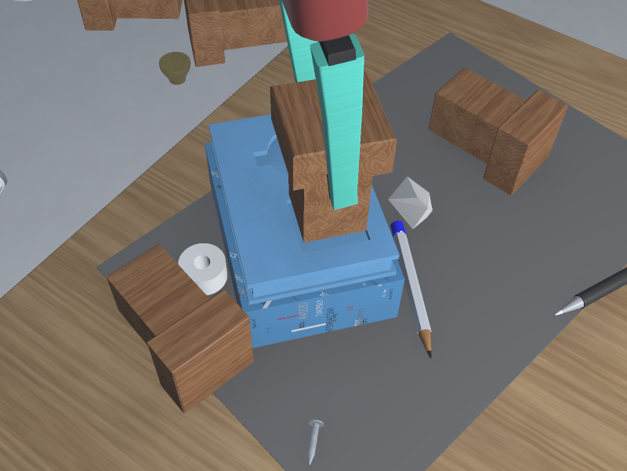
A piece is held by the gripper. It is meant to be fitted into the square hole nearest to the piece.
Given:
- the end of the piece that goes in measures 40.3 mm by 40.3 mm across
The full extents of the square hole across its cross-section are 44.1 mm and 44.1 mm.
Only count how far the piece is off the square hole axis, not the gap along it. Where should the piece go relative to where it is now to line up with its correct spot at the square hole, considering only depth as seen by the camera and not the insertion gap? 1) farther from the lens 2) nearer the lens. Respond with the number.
2
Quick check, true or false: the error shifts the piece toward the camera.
False
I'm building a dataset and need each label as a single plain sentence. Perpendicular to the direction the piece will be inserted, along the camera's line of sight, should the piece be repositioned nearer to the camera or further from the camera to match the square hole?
It should be repositioned nearer to the camera.
